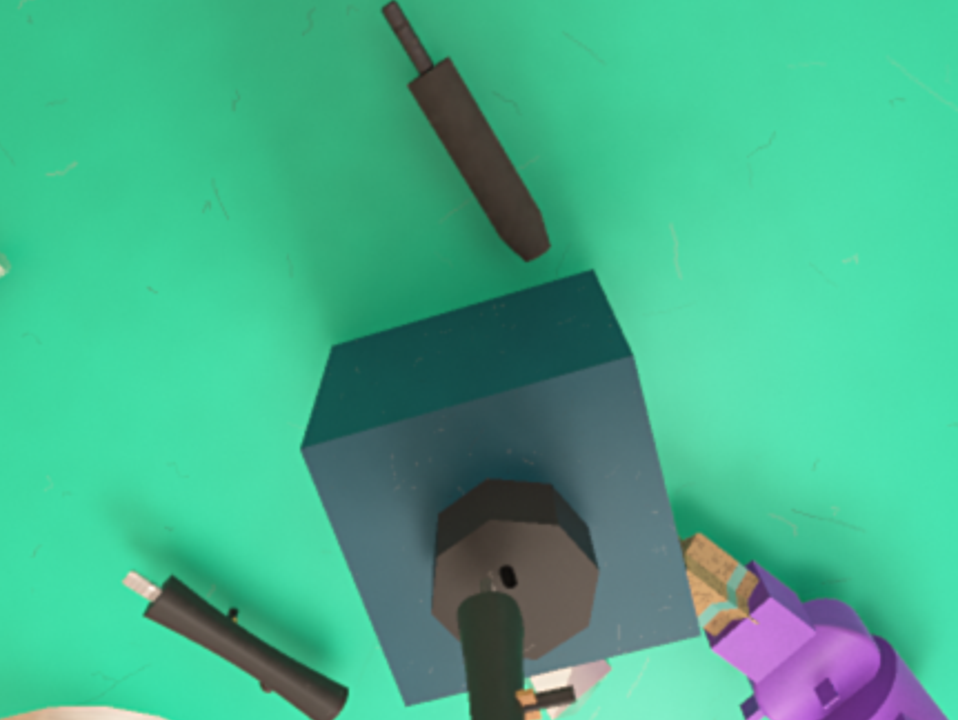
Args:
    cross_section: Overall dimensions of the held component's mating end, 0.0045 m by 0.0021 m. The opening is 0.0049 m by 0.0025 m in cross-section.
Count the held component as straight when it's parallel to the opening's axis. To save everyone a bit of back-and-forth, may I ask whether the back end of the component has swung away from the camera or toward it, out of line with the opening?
Away
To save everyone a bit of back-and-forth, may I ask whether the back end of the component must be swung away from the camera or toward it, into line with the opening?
Toward
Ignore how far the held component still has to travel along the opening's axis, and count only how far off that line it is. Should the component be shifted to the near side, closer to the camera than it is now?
No
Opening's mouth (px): [508, 577]
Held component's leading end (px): [487, 586]
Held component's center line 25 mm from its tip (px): [496, 696]
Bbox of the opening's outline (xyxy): [498, 564, 517, 588]
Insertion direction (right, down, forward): [0.01, -0.43, 0.90]
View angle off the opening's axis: 33 degrees
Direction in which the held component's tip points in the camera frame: [-0.01, -0.50, 0.86]
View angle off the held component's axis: 38 degrees
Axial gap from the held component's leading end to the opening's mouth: 4.0 mm
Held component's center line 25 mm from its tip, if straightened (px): [493, 685]
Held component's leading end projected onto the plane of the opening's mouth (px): [486, 573]
